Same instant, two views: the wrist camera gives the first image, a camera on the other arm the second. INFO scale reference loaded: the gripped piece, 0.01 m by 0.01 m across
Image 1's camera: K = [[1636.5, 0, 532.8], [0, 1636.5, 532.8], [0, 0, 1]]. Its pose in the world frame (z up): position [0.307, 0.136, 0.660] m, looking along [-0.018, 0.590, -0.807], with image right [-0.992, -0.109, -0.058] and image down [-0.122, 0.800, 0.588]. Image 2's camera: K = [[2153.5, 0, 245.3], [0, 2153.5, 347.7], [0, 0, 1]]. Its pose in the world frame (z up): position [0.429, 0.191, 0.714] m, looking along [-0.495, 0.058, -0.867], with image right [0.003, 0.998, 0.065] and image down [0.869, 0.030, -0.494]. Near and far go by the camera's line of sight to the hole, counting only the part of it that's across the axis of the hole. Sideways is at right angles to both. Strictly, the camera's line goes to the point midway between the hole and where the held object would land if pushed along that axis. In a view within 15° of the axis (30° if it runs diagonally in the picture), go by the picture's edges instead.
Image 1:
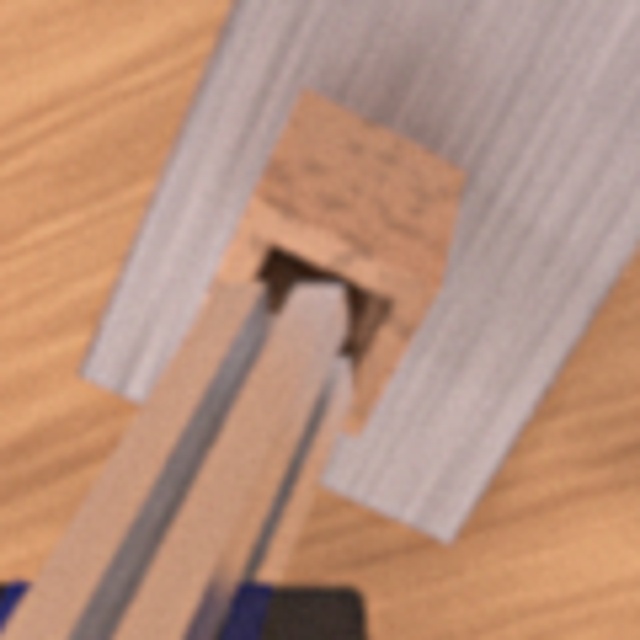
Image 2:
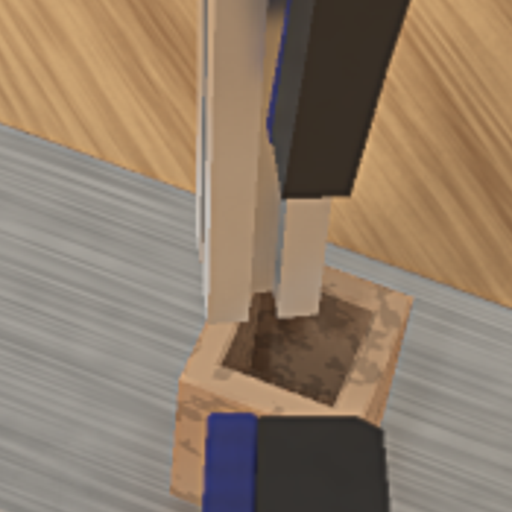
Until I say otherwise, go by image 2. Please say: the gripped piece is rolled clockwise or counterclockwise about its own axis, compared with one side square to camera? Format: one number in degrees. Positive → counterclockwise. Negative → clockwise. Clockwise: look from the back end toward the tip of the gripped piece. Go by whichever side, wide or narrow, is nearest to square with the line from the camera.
10.1
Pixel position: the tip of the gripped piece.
(256, 271)
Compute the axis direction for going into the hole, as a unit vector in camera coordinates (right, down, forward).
[-0.07, 0.49, 0.87]
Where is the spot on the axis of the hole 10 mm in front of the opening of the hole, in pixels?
(307, 281)
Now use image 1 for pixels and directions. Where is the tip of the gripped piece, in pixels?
(286, 340)
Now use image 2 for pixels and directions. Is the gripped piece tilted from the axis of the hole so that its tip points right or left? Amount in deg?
1.9 deg right
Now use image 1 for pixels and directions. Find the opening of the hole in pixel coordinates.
(306, 325)
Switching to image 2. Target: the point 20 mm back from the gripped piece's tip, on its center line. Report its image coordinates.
(263, 154)
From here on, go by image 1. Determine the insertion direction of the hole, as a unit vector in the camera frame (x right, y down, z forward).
[0.06, -0.59, 0.81]
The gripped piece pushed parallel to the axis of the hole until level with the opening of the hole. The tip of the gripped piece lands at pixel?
(310, 276)
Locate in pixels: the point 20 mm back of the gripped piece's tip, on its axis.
(222, 470)
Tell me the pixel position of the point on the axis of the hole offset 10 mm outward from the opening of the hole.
(285, 384)
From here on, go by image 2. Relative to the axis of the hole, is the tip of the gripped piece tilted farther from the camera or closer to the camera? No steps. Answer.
Farther
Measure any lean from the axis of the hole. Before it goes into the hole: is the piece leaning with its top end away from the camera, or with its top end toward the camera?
toward
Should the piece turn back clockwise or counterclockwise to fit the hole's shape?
clockwise
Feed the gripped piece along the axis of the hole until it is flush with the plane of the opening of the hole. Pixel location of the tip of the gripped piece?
(248, 332)
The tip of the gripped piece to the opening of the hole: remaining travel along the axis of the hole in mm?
11 mm
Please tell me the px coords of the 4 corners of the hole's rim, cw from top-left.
(264, 268), (374, 309), (333, 405), (221, 363)
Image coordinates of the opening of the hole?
(298, 335)
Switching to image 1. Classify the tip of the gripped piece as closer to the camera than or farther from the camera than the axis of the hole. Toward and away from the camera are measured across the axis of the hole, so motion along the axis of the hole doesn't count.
Closer
